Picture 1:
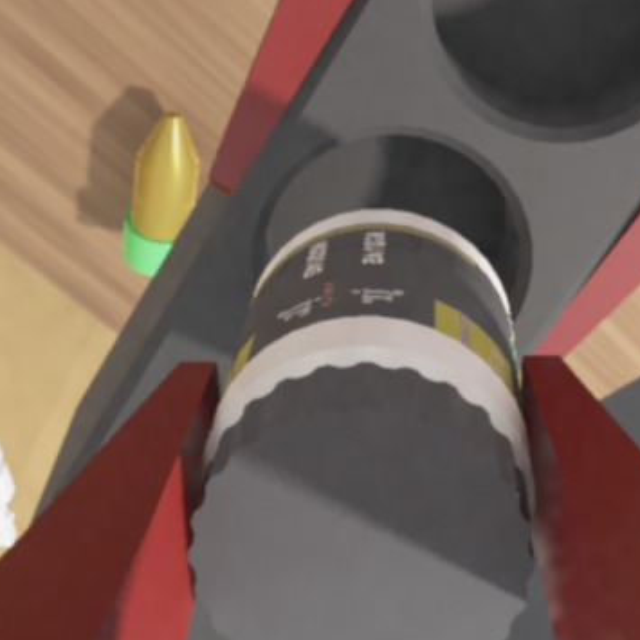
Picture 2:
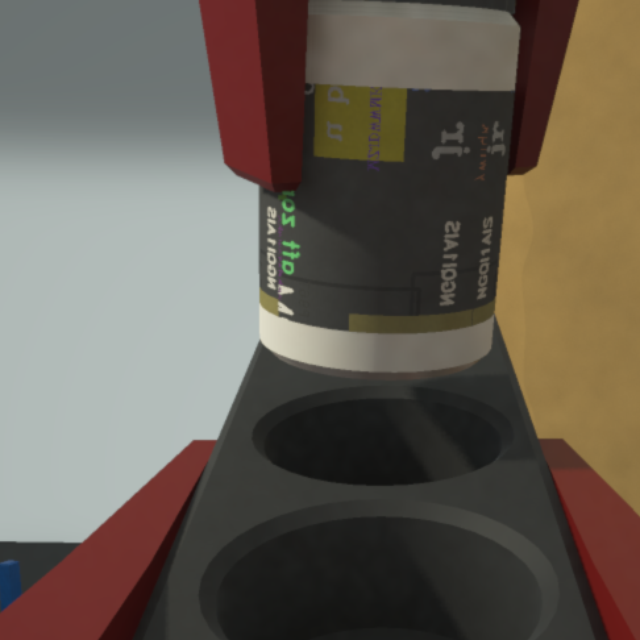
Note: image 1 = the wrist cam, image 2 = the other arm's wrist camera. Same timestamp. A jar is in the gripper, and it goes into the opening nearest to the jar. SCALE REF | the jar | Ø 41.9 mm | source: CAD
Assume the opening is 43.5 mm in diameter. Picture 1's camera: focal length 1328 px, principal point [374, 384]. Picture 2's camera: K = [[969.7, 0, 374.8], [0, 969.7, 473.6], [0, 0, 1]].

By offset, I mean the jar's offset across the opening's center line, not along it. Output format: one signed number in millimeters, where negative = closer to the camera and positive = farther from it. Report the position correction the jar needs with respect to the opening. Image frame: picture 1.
-6.2
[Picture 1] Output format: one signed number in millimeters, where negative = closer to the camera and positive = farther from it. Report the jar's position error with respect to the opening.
6.2
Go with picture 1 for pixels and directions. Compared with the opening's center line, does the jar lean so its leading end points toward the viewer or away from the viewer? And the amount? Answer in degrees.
0°
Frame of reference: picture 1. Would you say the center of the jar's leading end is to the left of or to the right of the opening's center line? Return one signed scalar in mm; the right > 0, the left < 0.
-3.0
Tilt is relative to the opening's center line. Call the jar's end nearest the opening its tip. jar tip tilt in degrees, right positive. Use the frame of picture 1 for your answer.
3
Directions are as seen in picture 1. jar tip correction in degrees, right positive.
-3
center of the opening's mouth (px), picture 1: [392, 264]
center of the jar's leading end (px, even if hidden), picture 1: [379, 330]
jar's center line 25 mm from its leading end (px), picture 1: [374, 398]
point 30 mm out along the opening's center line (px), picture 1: [399, 334]
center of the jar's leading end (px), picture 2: [375, 348]
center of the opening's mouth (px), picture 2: [382, 429]
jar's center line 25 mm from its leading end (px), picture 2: [381, 207]
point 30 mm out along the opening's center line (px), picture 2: [381, 265]
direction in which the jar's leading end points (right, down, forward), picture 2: [-0.04, 0.92, 0.39]
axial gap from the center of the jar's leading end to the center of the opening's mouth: 13.3 mm
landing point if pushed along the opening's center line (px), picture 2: [376, 416]
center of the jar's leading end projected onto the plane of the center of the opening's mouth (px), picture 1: [377, 299]
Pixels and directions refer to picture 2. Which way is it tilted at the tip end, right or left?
left
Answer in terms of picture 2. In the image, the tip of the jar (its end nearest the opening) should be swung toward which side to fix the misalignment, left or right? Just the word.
right
